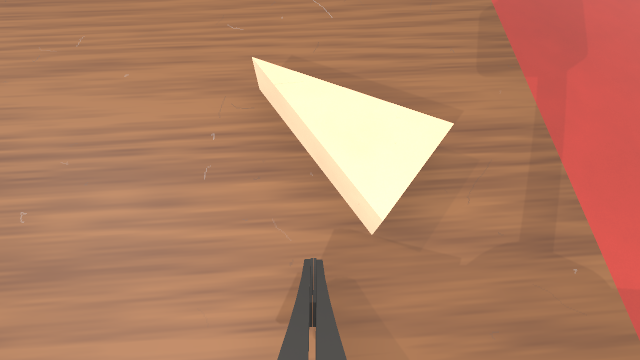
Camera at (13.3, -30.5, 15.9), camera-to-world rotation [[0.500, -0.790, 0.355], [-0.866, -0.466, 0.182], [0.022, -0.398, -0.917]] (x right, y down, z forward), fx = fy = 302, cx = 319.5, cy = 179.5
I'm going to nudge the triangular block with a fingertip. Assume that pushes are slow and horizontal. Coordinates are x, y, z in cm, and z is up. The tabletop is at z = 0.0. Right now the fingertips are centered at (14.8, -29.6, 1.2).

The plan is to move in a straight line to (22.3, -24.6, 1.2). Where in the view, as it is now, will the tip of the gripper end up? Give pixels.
(305, 111)

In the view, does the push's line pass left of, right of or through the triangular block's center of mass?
Left of it

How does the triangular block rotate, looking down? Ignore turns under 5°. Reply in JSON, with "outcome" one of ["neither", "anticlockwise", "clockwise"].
{"outcome": "clockwise"}

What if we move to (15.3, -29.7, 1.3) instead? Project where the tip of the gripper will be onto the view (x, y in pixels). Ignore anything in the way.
(320, 262)

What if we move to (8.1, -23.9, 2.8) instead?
(93, 346)

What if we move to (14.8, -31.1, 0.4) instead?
(340, 288)

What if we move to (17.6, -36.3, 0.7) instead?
(463, 292)
